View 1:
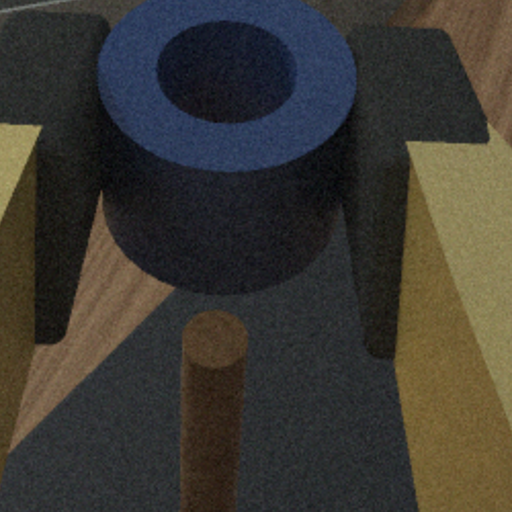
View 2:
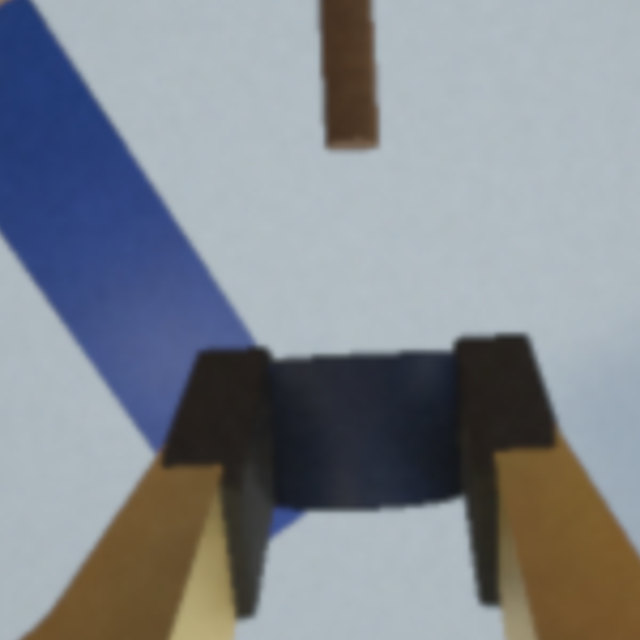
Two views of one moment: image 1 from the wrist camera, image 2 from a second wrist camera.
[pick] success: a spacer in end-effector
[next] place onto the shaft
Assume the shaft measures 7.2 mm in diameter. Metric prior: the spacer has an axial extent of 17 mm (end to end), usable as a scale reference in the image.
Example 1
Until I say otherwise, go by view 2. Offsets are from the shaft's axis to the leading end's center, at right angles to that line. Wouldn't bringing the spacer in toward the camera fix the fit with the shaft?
No
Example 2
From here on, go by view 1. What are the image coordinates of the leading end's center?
(221, 196)
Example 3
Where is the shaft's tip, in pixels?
(215, 338)
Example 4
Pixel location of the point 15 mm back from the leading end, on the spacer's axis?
(226, 89)
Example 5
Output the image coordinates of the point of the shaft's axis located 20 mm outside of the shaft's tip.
(219, 225)
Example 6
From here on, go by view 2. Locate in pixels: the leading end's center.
(362, 354)
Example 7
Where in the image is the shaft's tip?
(352, 146)
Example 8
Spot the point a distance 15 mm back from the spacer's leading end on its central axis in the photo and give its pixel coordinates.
(367, 479)
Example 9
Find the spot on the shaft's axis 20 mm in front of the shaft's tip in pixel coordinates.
(360, 303)
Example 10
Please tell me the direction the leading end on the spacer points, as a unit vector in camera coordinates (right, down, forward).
[-0.05, -0.99, 0.12]
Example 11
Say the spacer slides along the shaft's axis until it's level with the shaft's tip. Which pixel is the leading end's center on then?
(351, 143)
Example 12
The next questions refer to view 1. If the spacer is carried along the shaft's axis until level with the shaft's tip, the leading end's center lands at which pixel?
(214, 351)
